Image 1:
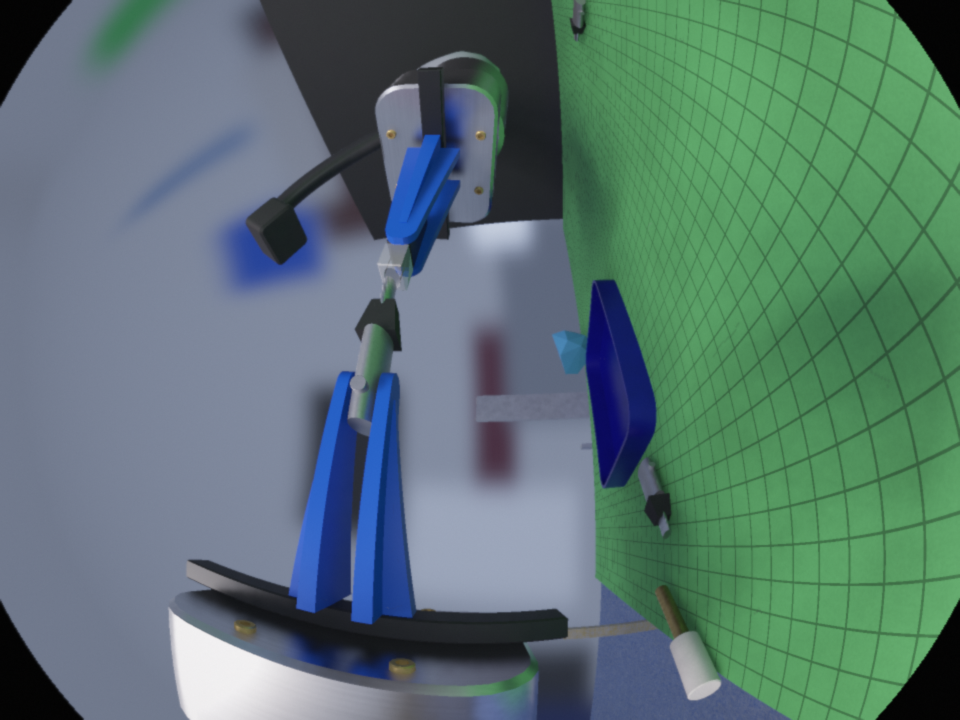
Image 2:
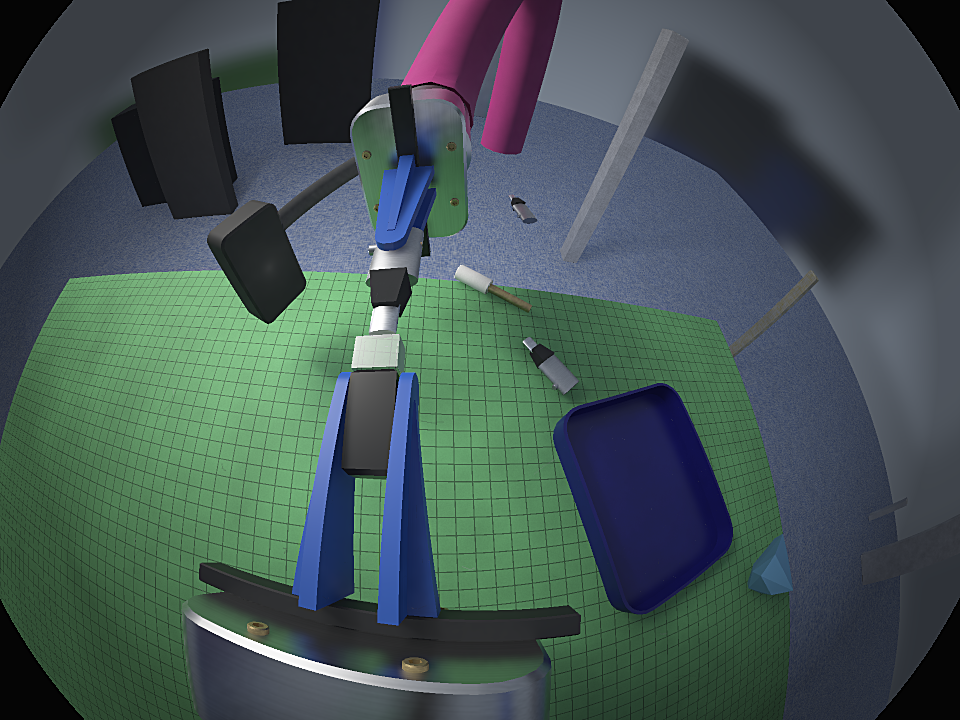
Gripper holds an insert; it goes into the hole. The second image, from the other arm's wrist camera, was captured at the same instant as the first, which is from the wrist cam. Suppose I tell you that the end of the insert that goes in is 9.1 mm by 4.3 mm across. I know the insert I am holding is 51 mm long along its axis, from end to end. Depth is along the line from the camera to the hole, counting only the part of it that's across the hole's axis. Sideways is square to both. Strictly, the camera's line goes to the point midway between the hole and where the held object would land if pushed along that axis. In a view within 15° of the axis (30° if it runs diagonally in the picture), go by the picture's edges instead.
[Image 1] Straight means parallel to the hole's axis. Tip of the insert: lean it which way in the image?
Right
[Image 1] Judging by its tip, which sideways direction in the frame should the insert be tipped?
Right
